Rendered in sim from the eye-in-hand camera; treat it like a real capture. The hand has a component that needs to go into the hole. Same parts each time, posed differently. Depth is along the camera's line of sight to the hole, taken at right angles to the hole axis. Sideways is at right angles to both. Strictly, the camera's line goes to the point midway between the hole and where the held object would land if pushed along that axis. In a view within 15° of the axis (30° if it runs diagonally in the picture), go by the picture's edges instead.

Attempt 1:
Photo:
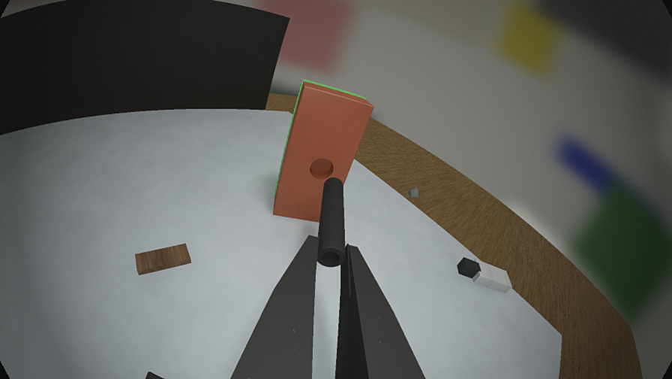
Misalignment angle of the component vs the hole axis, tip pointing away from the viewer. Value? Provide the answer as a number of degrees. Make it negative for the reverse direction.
6
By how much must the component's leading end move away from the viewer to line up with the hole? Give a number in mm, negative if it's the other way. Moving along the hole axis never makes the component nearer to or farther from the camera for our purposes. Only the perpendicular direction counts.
-9
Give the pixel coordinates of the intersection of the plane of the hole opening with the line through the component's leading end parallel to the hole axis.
(330, 176)

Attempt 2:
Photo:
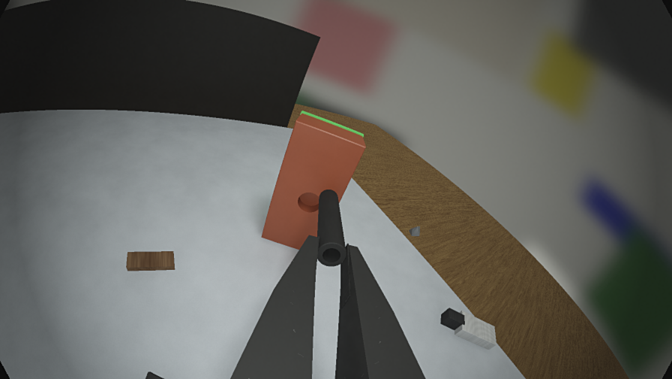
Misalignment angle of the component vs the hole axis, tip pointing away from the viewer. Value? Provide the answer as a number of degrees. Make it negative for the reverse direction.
10
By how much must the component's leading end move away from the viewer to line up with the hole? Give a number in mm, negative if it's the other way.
9
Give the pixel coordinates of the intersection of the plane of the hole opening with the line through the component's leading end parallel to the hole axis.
(328, 196)

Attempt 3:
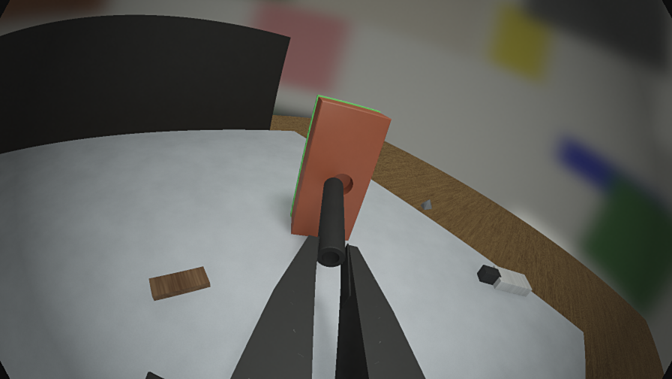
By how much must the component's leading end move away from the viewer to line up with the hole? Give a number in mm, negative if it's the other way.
4
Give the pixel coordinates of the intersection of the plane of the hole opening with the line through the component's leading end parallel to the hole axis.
(332, 183)

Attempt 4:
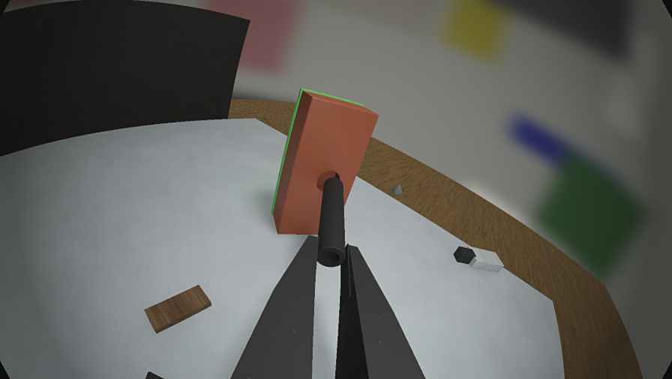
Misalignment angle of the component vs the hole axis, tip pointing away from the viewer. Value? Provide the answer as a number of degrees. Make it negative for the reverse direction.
15
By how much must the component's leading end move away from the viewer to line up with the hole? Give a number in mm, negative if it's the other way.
-3
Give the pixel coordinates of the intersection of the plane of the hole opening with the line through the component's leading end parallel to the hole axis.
(331, 182)

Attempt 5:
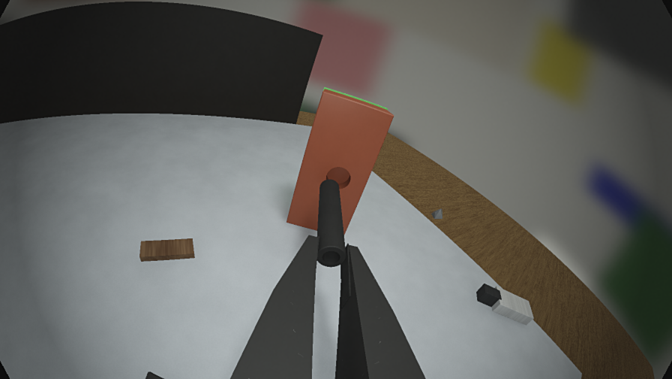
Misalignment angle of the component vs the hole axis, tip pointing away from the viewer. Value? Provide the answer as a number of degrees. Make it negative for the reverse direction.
0
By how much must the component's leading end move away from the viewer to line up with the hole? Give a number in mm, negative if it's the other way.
-6
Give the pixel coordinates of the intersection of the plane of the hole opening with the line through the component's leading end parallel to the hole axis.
(329, 184)

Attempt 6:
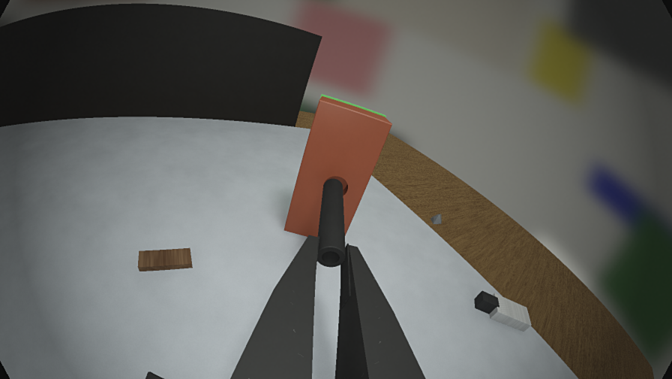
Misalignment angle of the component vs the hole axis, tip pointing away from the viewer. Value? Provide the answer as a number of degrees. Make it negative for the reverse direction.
0
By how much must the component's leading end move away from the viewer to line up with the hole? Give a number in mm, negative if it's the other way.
0
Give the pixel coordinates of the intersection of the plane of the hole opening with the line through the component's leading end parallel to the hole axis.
(333, 187)

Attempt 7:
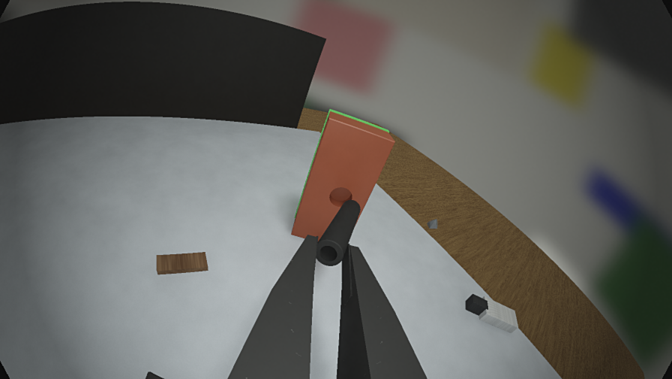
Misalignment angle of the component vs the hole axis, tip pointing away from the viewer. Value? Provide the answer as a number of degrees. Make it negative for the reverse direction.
17
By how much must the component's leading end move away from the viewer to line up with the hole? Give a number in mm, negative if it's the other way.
-3
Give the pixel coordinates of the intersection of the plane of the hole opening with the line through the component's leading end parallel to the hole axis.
(350, 199)

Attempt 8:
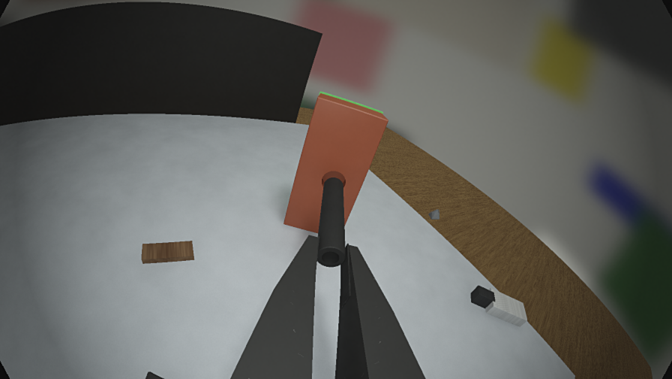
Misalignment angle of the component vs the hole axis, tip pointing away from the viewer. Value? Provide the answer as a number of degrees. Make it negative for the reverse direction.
0
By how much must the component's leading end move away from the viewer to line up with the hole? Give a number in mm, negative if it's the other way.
0
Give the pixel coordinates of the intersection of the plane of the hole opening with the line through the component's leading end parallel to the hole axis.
(333, 182)
